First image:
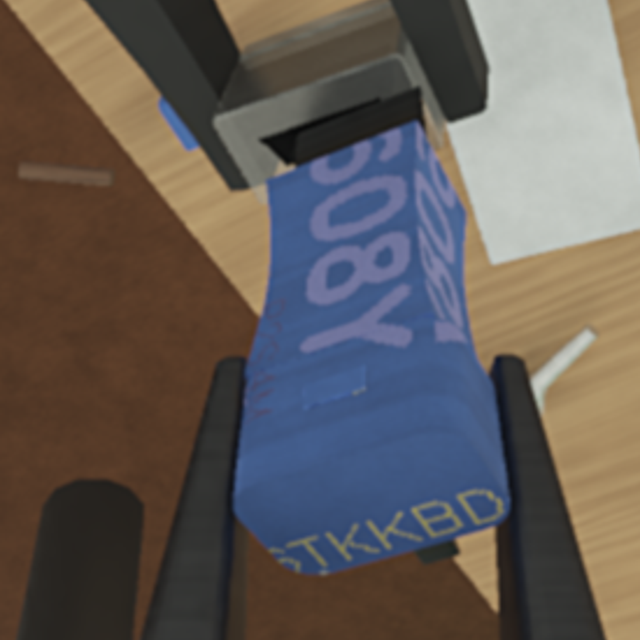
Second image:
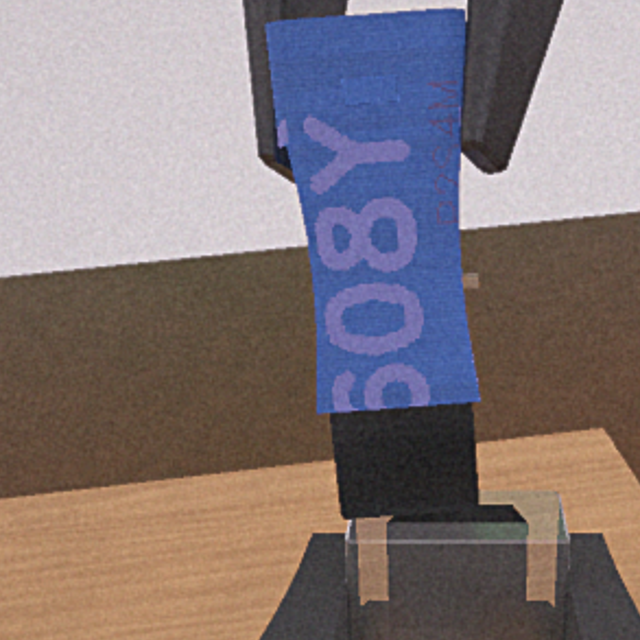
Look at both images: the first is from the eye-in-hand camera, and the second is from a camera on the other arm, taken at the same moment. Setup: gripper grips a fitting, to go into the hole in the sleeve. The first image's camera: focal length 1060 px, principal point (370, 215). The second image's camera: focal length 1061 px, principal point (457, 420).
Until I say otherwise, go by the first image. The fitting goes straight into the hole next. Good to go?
Not yet. Swing the fitting's back end 7 degrees left and 2 degrees closer to the camera, pivoting on its tip. Move the fitting 5.1 mm left and 3.7 mm farther from the camera. Then guide it straight in.
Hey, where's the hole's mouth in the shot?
(326, 134)
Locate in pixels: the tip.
(366, 124)
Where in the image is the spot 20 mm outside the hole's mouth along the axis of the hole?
(305, 218)
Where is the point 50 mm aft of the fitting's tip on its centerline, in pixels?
(370, 405)
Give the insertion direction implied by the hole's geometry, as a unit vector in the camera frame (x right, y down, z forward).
[0.10, -0.58, 0.81]
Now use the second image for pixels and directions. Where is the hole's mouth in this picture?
(457, 513)
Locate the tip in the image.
(411, 508)
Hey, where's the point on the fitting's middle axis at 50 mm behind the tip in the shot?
(376, 126)
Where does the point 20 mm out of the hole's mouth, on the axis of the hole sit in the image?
(457, 373)
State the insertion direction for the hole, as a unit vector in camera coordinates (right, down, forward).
[0.00, 0.93, 0.36]
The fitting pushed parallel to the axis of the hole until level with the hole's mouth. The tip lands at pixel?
(411, 514)
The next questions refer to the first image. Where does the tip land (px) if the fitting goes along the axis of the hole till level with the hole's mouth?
(367, 120)
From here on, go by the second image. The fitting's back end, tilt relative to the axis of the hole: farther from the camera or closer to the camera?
farther
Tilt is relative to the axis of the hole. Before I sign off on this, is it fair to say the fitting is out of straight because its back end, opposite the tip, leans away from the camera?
Yes
